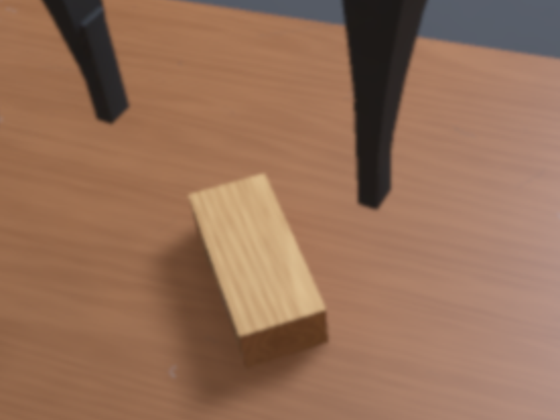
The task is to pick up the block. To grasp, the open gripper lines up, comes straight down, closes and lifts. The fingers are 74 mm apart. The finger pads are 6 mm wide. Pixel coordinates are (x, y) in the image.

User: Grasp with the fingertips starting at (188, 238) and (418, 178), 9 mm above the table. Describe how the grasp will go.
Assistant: It's held firmly, and lifts cleanly.
